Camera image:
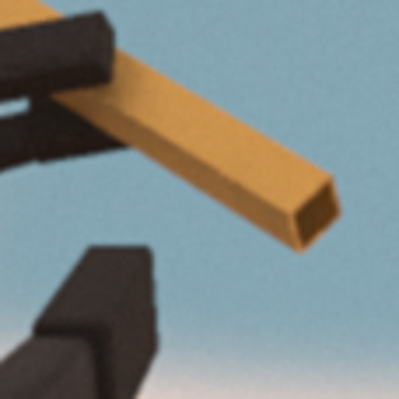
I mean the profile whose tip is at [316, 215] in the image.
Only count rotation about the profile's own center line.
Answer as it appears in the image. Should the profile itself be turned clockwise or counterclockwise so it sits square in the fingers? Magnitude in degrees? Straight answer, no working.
Counterclockwise, 8 degrees

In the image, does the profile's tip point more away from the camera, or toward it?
Toward
